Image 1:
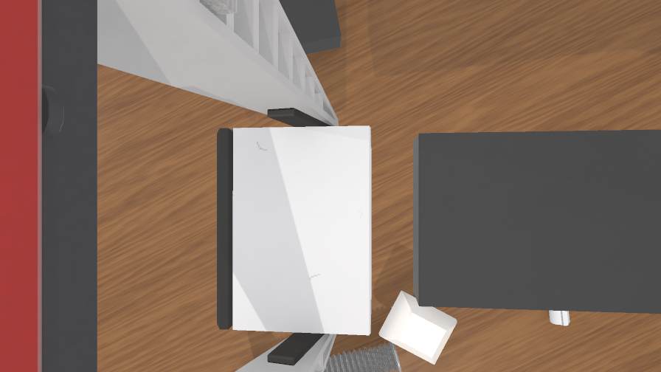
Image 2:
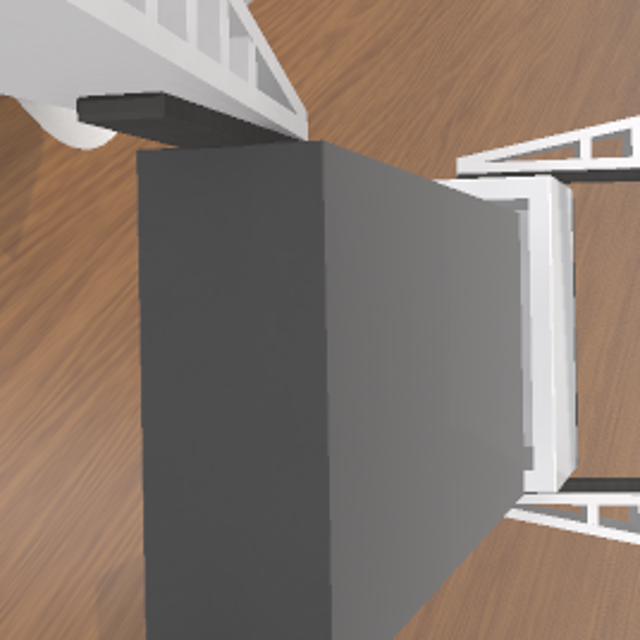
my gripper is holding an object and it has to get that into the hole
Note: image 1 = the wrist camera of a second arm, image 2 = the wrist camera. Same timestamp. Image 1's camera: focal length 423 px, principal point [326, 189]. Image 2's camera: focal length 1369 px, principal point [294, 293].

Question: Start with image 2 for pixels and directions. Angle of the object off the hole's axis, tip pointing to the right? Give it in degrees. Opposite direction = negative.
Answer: 0.1
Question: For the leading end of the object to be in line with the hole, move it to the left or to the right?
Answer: left
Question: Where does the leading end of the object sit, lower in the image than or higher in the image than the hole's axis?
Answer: lower
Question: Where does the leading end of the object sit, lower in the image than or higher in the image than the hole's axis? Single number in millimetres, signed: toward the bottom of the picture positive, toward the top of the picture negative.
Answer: 2.7
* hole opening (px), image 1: [371, 226]
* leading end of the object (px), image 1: [415, 217]
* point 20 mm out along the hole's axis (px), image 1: [439, 227]
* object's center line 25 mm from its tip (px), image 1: [503, 218]
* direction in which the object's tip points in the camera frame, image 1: [-0.99, 0.00, 0.12]
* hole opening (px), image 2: [480, 334]
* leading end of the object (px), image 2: [472, 353]
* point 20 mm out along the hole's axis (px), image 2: [461, 339]
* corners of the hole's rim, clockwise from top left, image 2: [428, 202], [528, 198], [533, 470], [433, 468]
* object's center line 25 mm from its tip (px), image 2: [444, 361]
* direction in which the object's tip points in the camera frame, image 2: [0.29, -0.01, 0.96]
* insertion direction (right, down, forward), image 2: [0.29, -0.01, 0.96]
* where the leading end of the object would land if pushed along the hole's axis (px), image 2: [484, 350]
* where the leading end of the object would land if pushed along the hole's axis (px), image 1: [371, 217]
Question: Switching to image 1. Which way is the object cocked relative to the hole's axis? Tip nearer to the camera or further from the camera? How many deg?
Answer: 0.1° nearer
